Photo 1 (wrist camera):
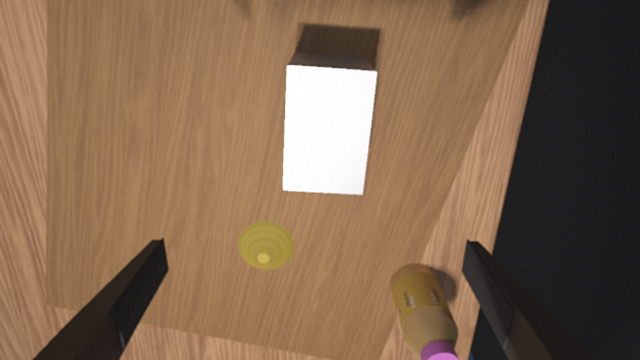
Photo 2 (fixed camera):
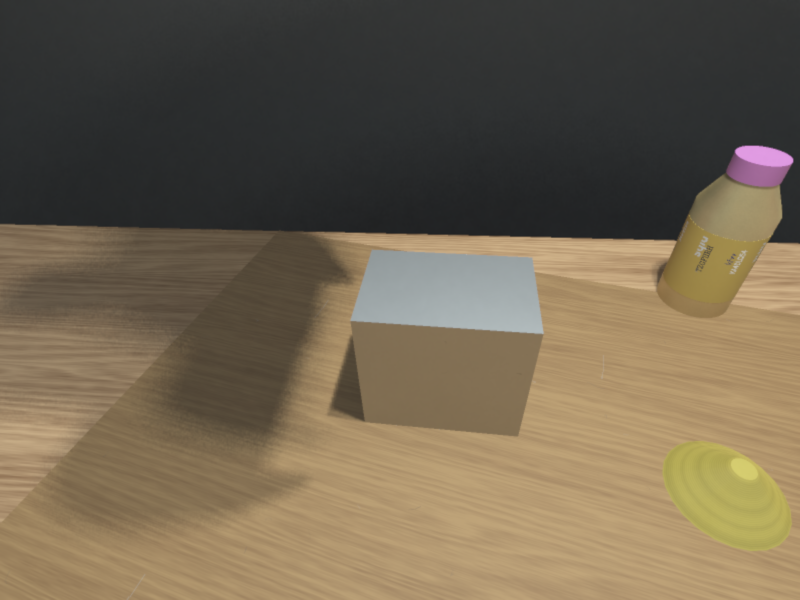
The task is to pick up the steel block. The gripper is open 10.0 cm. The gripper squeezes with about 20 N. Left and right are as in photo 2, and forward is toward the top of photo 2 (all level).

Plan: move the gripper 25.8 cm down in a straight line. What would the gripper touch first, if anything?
The steel block
